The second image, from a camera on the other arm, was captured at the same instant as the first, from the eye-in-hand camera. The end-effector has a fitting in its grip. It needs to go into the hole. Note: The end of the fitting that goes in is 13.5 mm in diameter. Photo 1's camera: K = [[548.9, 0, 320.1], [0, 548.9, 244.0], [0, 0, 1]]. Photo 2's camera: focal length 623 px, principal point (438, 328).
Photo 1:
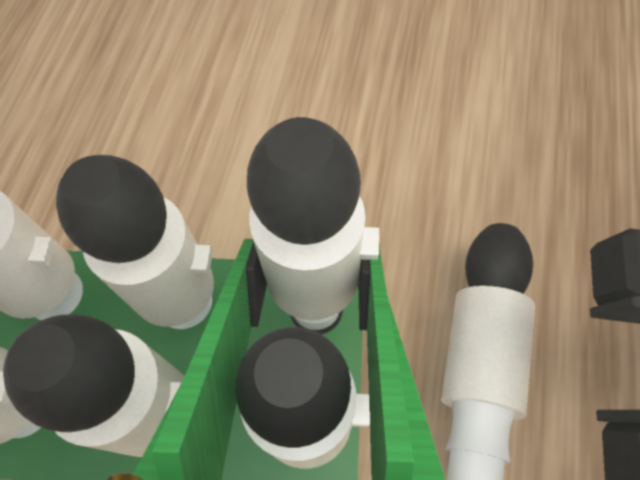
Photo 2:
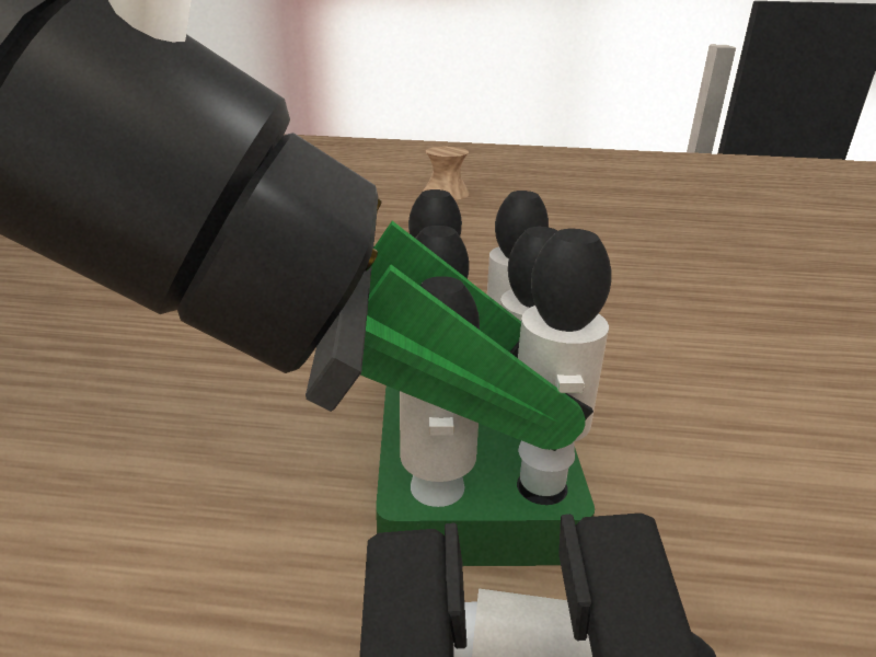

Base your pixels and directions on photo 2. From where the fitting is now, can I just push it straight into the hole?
Yes. It's lined up and straight, so push it straight in.
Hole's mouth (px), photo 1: (316, 308)
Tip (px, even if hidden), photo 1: (315, 306)
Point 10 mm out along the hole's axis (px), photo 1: (315, 297)
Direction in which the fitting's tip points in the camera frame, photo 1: [0.02, 0.42, 0.91]
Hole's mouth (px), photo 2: (542, 486)
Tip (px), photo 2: (542, 480)
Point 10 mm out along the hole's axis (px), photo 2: (545, 460)
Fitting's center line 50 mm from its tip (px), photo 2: (563, 332)
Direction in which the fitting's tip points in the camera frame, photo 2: [-0.02, 0.88, 0.48]
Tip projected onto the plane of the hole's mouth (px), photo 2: (541, 486)
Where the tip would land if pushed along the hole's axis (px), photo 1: (316, 309)
